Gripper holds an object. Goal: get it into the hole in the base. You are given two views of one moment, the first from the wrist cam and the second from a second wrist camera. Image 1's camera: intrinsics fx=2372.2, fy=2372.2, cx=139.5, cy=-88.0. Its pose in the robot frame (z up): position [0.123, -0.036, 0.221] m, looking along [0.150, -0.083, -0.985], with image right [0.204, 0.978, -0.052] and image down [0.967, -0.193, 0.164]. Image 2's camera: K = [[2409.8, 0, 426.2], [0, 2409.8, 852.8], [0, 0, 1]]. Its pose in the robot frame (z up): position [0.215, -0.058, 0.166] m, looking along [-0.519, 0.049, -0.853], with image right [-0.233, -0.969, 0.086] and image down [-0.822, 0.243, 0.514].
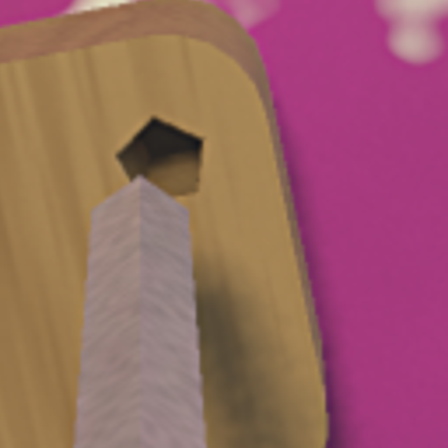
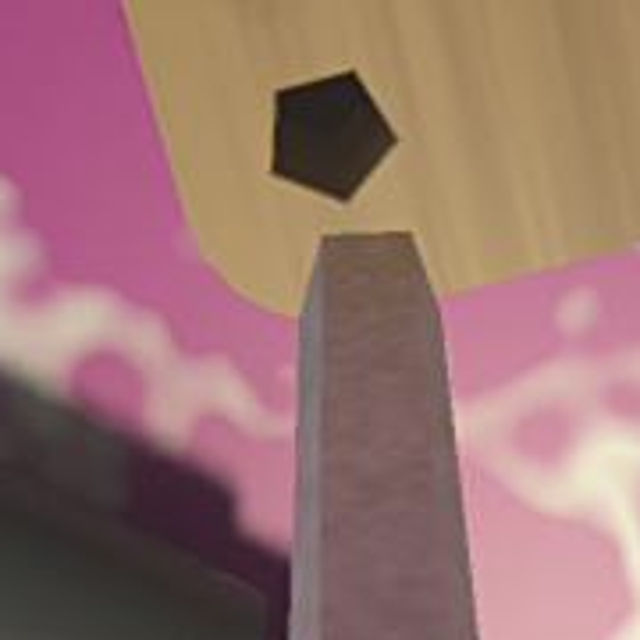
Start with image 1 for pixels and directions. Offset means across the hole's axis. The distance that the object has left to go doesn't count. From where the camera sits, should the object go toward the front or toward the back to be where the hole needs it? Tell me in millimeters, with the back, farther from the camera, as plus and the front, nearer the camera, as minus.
+1.7 mm
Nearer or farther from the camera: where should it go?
farther
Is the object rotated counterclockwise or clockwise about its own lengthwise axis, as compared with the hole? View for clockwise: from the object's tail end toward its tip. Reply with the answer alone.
clockwise
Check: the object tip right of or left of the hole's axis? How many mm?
left, 1.0 mm
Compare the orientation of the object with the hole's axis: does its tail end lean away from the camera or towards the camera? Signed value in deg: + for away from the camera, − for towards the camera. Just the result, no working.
-1
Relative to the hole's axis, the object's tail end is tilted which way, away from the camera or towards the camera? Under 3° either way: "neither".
neither
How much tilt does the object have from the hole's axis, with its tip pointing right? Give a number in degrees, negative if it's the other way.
-3
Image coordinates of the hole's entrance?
[162, 162]
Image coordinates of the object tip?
[139, 224]
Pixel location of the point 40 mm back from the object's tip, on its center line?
[139, 404]
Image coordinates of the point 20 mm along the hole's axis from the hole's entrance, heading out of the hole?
[151, 229]
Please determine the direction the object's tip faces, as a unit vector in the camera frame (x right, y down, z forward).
[0.00, -0.15, 0.99]
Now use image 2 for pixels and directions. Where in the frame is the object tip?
[369, 292]
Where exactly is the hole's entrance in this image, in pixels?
[329, 135]
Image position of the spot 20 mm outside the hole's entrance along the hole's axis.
[348, 232]
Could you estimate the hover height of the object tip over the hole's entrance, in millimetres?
24.8 mm
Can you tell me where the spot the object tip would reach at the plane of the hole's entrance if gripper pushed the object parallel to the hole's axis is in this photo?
[342, 165]
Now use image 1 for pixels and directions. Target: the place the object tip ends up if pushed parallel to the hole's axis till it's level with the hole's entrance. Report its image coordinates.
[154, 142]
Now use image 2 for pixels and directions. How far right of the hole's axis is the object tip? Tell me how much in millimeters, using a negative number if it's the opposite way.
+0.4
